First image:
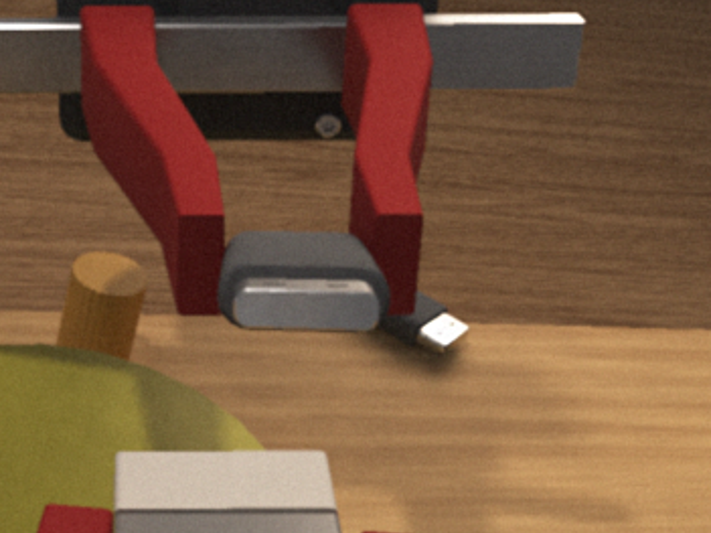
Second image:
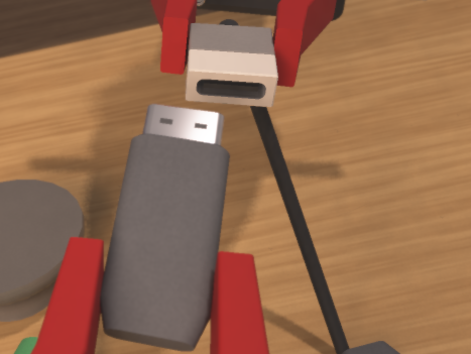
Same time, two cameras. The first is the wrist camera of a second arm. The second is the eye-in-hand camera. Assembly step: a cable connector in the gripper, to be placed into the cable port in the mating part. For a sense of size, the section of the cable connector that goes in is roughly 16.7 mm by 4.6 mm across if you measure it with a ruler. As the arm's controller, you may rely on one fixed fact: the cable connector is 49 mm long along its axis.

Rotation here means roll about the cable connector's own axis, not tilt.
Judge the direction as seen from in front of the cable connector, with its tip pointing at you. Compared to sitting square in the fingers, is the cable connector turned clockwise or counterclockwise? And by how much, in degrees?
0.9 deg clockwise
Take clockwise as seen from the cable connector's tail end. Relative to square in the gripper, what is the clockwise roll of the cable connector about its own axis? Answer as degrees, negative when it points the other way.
-0.9
